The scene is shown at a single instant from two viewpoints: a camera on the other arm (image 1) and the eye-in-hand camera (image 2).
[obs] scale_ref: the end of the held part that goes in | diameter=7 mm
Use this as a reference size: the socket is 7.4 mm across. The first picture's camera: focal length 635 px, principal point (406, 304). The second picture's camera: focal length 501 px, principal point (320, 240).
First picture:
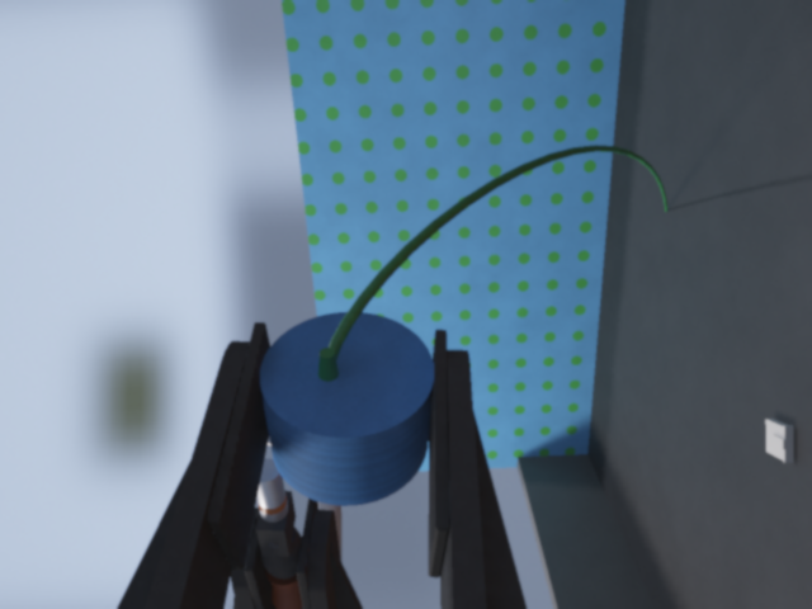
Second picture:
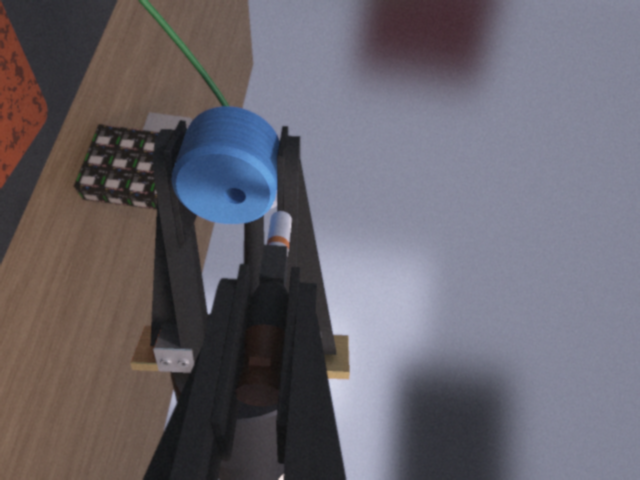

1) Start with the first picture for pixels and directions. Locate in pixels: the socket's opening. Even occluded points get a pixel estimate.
(333, 448)

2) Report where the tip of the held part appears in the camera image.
(266, 470)

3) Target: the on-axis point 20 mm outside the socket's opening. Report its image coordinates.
(337, 498)

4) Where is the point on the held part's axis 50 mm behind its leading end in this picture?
(287, 573)

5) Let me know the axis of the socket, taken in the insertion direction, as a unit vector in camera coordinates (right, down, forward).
[0.03, -0.77, -0.64]

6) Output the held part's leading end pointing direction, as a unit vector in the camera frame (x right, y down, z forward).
[0.02, -0.76, -0.65]

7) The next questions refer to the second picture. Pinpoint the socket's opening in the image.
(235, 196)

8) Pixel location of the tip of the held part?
(281, 218)

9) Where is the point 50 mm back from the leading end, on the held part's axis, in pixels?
(264, 353)

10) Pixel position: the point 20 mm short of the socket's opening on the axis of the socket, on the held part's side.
(226, 238)

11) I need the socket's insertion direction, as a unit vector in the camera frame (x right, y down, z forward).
[0.02, -0.73, 0.68]

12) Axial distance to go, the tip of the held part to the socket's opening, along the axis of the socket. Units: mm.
10.0 mm

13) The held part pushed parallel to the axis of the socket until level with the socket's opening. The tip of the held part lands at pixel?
(283, 197)

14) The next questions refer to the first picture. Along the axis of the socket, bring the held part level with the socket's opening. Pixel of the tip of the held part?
(261, 443)

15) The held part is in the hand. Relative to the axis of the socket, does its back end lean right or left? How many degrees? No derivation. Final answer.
right, 1°

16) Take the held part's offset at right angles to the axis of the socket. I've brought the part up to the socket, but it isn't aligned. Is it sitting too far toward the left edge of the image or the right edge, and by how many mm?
The left edge, 15.9 mm

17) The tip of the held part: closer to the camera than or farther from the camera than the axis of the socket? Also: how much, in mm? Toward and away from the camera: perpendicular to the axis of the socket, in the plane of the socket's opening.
farther, 4.5 mm
